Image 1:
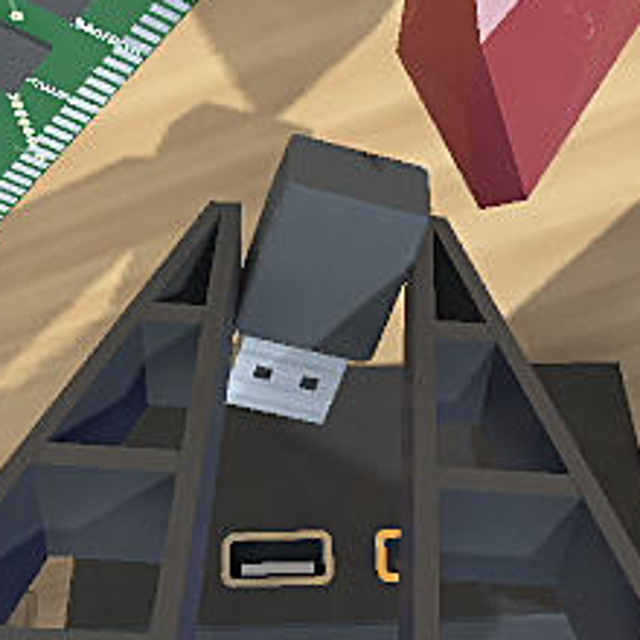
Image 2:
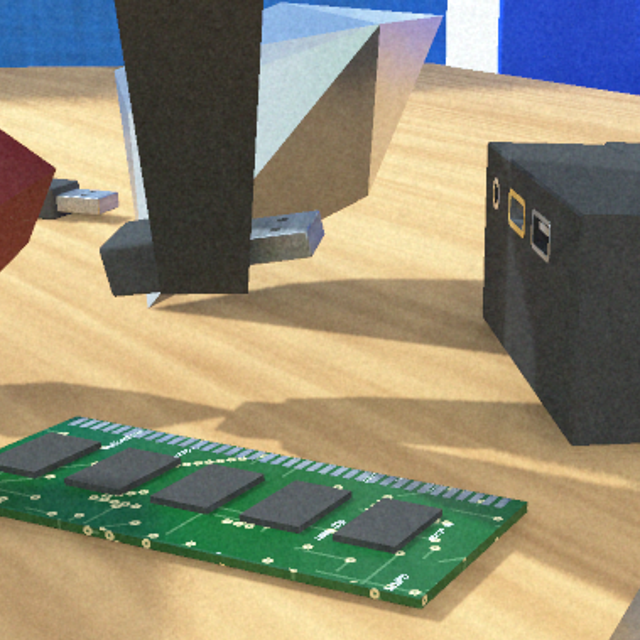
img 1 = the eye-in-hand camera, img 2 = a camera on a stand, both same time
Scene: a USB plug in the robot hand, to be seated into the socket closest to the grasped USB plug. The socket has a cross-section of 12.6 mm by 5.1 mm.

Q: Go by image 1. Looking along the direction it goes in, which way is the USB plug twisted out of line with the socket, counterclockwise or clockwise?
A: It's twisted 5.1° clockwise out of line.
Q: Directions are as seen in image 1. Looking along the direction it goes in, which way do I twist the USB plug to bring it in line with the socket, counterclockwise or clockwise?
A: Twist it 5.1° counterclockwise.
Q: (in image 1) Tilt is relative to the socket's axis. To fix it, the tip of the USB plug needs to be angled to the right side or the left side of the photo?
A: It needs to be angled to the right side.
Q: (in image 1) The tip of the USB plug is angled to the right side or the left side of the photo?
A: It is angled to the left side.
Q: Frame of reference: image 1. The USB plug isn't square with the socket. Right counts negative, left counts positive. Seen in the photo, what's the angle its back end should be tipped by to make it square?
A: 14.5°
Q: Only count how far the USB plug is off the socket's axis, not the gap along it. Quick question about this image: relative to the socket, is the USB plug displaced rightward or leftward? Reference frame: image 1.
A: It's displaced leftward.
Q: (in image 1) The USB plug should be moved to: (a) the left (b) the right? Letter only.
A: b
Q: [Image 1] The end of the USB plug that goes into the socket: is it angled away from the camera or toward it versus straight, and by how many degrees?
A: Toward the camera, 11.5°
